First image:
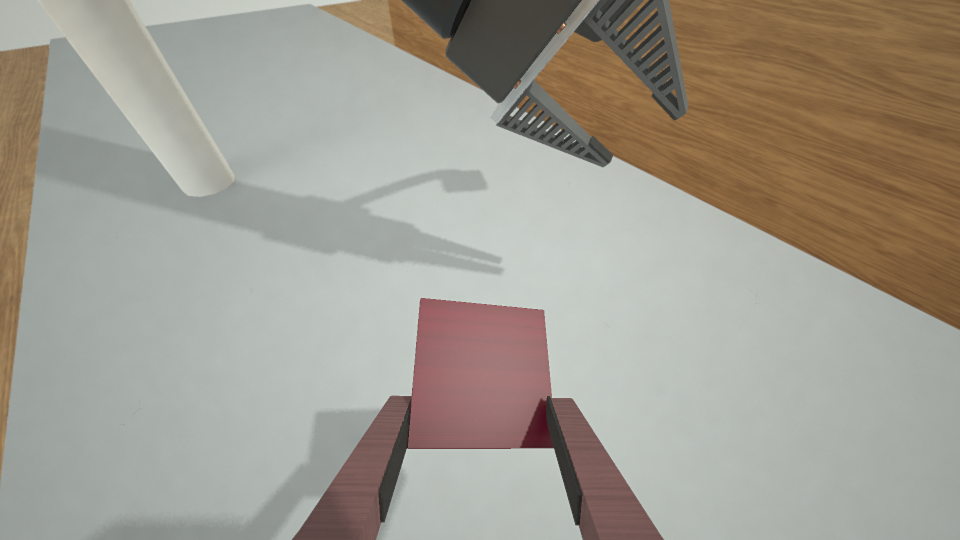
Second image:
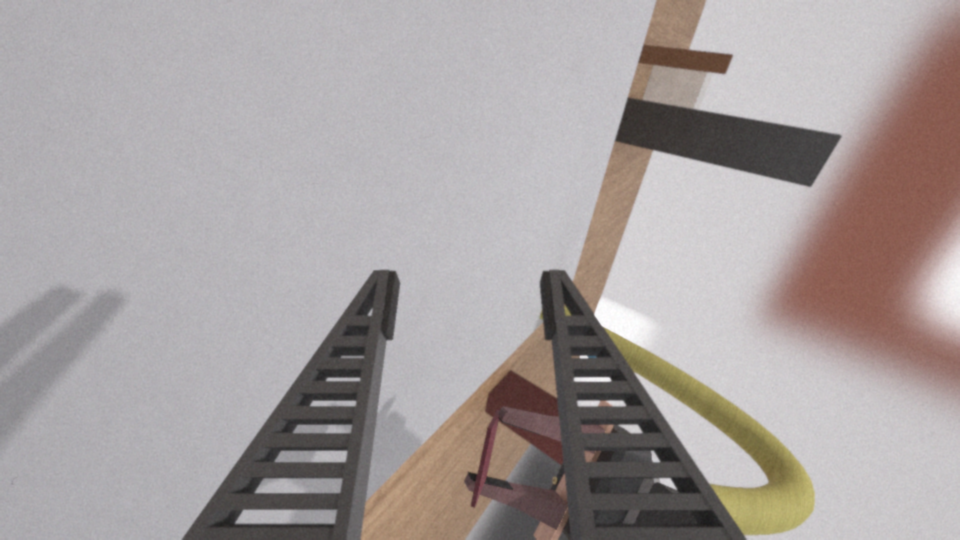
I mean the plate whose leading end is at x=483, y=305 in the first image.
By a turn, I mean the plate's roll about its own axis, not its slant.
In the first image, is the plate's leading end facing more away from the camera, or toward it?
away
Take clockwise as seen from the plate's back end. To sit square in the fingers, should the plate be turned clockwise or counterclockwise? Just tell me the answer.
counterclockwise
